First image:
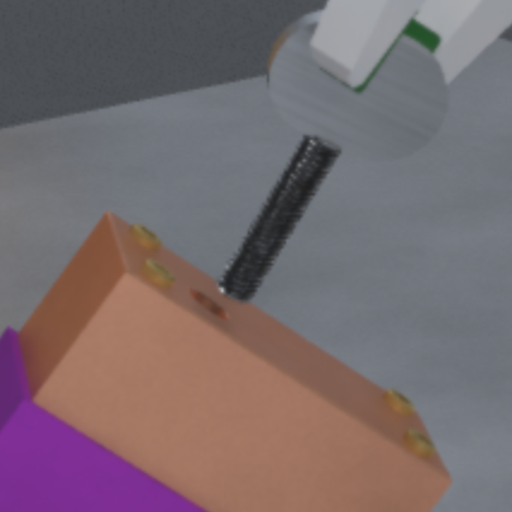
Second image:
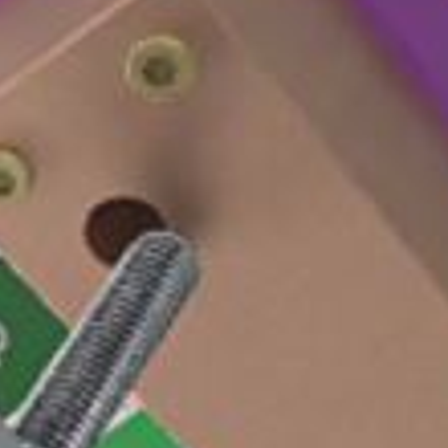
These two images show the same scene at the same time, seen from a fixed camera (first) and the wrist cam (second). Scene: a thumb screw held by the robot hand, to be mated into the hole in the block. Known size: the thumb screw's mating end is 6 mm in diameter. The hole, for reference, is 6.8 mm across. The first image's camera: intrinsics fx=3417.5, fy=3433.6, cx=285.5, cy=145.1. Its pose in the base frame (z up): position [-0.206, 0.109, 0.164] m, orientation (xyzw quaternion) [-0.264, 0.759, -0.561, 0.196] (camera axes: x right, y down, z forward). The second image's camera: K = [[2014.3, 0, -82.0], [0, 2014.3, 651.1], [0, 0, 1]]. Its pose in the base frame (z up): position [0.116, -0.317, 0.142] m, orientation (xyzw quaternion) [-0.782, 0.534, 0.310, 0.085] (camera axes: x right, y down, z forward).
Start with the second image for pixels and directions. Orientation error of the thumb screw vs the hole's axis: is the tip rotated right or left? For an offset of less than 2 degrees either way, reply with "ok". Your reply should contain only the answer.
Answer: Right
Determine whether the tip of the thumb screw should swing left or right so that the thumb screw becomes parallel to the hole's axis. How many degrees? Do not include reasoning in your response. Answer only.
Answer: 13 degrees left
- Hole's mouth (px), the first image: (209, 304)
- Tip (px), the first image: (232, 292)
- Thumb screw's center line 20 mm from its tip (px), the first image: (300, 179)
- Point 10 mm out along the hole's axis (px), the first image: (250, 248)
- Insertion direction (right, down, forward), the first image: [-0.59, 0.80, 0.15]
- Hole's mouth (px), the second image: (126, 235)
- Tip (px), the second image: (166, 262)
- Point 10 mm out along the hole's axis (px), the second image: (107, 309)
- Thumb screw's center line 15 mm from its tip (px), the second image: (93, 372)
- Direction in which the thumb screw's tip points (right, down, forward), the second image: [0.43, -0.66, 0.62]
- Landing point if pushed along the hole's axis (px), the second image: (171, 242)
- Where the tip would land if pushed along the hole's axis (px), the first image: (221, 307)
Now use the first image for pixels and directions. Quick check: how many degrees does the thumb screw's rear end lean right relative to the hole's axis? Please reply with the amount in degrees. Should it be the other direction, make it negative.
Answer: -5
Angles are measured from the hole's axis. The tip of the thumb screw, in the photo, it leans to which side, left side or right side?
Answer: right
